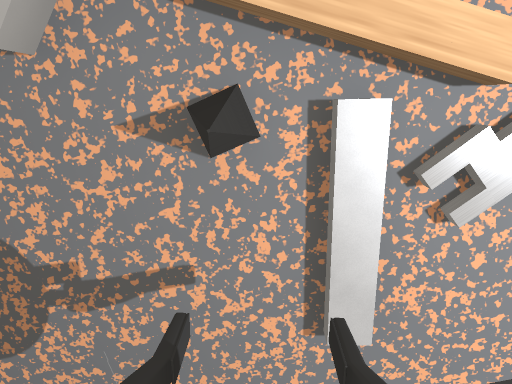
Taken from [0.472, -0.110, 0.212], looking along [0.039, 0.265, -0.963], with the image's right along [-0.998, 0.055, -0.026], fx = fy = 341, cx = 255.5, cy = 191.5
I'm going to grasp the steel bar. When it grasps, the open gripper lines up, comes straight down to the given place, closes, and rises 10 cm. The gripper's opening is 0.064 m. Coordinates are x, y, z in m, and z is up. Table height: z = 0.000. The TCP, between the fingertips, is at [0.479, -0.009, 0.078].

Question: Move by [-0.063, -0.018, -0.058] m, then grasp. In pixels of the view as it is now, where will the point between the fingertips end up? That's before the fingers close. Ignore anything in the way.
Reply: [363, 235]

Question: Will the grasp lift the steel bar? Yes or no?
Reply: No
